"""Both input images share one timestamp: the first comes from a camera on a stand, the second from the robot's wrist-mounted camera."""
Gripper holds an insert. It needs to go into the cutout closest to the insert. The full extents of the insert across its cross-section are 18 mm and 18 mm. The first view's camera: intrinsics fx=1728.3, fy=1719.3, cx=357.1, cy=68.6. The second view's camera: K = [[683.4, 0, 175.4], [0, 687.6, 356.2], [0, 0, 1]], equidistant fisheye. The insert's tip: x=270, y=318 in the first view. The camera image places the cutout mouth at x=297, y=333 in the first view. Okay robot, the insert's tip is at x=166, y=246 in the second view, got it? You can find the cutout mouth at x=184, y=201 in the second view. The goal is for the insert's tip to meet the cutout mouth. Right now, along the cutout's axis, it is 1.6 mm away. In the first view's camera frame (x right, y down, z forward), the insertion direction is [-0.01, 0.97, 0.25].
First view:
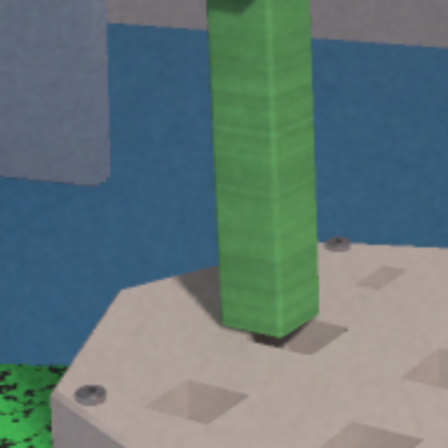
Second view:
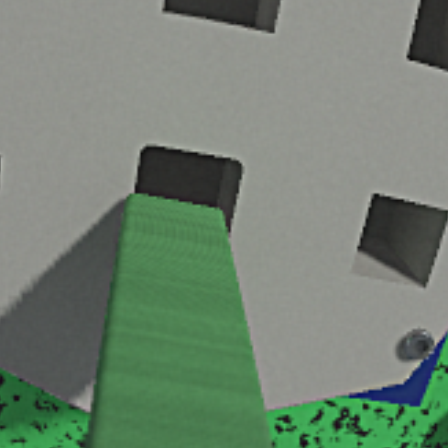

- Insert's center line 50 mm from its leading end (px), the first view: x=262, y=119
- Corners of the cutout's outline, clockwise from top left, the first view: x=242, y=339, x=283, y=313, x=350, y=328, x=311, y=356
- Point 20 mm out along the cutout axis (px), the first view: x=297, y=255
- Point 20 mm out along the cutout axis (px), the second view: x=187, y=237
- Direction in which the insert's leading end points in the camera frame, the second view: [-0.01, -0.52, 0.85]
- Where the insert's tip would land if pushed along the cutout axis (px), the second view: x=166, y=243
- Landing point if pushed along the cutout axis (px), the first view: x=270, y=324
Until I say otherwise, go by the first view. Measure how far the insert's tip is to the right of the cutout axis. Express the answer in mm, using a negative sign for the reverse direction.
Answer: -6.3
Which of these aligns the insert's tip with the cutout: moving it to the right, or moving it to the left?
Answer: Right
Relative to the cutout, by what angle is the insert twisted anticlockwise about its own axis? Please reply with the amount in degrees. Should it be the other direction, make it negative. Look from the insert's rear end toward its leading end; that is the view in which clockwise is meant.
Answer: -2
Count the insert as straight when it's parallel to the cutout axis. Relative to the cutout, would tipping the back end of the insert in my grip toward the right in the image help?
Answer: Yes
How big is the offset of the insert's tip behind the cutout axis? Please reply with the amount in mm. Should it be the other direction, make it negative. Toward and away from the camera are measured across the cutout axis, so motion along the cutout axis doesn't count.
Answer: 6.0
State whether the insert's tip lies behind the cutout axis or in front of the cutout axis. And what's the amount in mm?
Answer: Behind, 6.0 mm
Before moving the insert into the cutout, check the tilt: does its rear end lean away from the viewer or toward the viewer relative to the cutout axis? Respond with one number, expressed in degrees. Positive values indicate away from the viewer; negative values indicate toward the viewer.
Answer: 1
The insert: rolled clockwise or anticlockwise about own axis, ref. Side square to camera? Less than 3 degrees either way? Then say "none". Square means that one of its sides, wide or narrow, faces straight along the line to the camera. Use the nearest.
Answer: Clockwise
